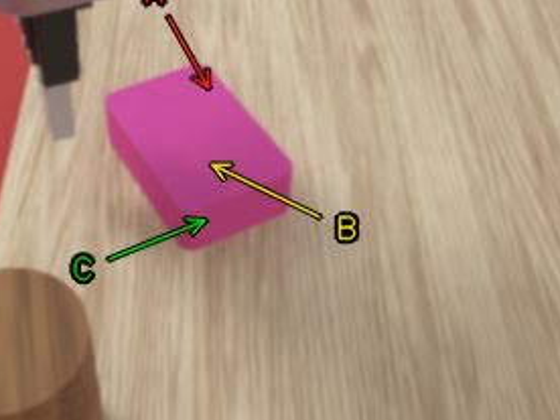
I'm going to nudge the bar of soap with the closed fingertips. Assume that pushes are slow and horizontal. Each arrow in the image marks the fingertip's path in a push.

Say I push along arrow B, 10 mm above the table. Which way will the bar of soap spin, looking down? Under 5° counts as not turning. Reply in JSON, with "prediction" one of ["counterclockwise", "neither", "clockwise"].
{"prediction": "neither"}
